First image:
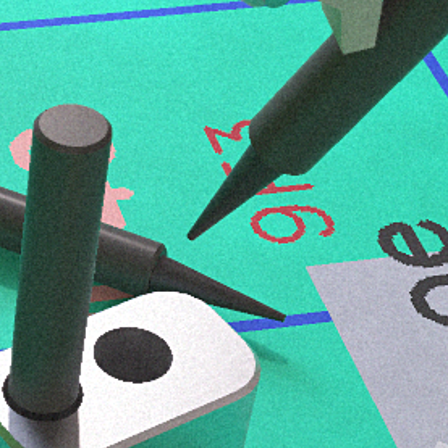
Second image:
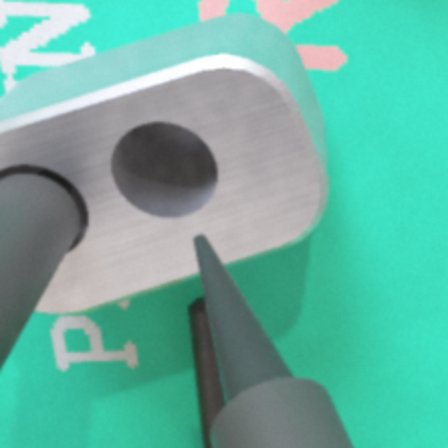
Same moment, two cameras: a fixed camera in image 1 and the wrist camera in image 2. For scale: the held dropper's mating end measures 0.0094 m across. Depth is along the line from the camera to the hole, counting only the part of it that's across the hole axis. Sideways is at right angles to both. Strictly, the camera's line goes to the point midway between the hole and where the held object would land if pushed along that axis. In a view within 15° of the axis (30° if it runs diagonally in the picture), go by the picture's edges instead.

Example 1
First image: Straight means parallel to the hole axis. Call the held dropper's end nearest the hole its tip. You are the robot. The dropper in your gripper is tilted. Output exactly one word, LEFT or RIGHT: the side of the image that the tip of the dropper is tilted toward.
LEFT

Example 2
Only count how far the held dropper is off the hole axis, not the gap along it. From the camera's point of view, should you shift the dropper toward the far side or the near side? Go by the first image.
The near side

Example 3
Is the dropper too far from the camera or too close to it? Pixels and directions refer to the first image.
Too far from the camera, by 5 mm.

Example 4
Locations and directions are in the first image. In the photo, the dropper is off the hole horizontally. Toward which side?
The right side

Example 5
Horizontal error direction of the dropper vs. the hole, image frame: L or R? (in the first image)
R

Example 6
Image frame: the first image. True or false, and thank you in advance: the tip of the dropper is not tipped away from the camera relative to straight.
False

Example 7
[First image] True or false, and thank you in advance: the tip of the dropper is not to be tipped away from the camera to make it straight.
True
